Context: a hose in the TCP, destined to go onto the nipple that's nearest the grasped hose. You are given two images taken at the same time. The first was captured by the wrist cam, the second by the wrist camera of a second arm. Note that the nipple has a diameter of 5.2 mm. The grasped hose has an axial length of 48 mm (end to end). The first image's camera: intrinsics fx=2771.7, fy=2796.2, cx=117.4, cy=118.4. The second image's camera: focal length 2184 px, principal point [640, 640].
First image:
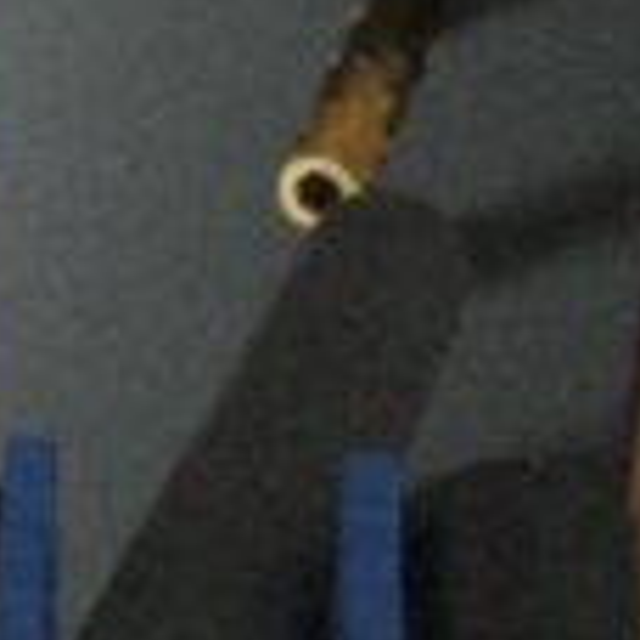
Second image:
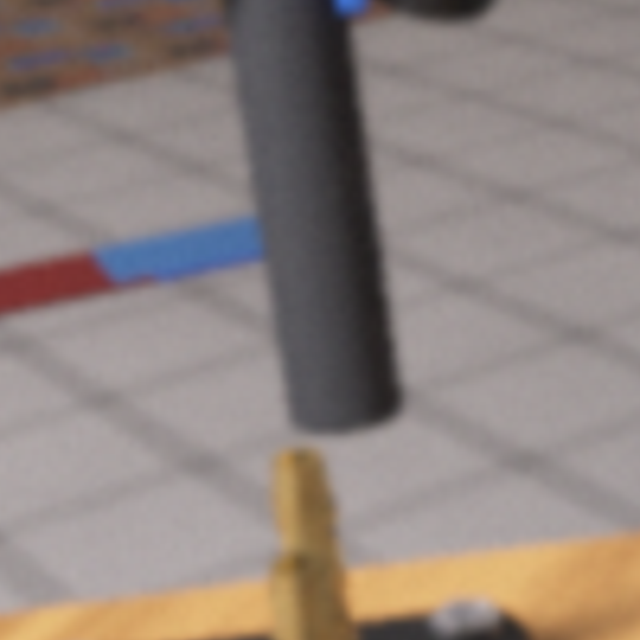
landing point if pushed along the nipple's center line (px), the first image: [399, 237]
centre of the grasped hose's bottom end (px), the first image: [386, 269]

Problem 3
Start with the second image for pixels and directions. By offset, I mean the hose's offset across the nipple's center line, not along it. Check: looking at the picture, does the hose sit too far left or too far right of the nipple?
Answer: Too far right

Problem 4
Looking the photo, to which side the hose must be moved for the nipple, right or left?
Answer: Left
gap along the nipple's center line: 3.5 mm
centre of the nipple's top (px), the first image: [317, 193]
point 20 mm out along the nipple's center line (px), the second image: [256, 210]
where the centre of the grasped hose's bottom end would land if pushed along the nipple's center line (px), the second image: [353, 458]
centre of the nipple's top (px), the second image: [296, 457]
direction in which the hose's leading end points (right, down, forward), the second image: [0.09, 0.91, 0.40]

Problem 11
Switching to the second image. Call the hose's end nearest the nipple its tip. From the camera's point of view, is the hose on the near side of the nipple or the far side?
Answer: The near side.

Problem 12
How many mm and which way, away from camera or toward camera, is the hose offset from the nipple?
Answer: 1.9 mm toward the camera.
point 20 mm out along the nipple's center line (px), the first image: [224, 390]

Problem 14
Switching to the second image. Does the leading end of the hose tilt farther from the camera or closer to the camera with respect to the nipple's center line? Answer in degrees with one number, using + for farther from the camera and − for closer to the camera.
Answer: -6

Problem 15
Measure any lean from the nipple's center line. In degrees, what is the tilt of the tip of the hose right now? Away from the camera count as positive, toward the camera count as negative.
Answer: -6°
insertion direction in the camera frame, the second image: [0.07, 0.87, 0.49]
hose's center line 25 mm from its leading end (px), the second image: [298, 89]
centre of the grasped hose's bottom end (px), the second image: [347, 418]

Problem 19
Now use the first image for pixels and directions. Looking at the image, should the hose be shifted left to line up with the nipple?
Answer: Yes

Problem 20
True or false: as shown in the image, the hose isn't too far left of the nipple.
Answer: True
